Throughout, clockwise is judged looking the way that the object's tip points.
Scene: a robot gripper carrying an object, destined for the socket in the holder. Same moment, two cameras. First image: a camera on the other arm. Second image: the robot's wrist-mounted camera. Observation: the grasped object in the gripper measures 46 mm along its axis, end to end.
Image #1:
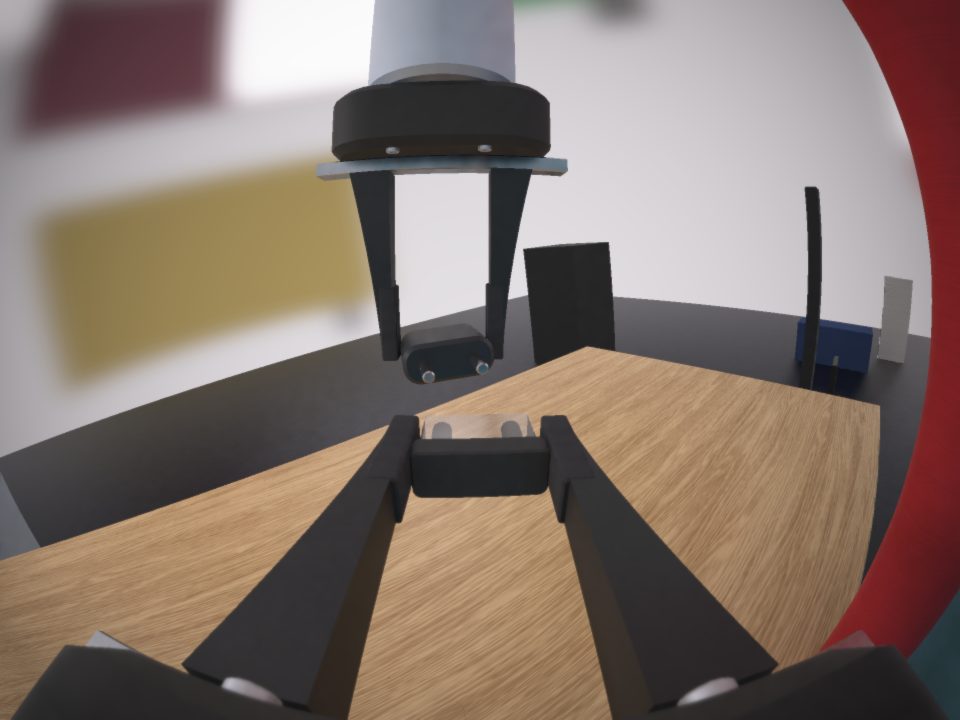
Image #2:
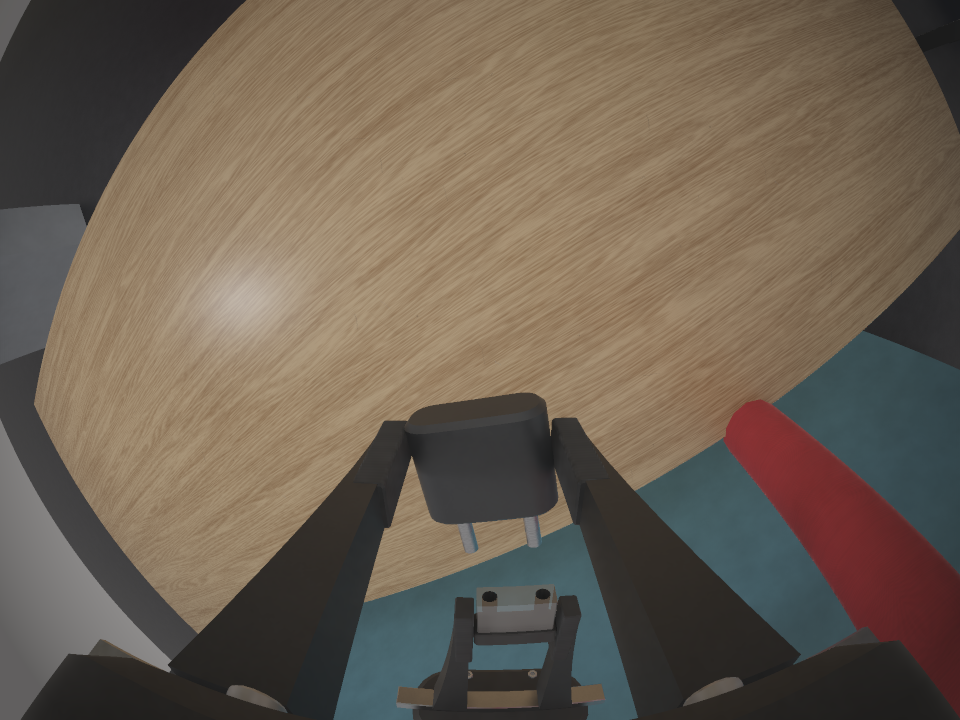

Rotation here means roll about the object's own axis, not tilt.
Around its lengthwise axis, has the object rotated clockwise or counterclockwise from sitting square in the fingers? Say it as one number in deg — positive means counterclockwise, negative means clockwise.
-6
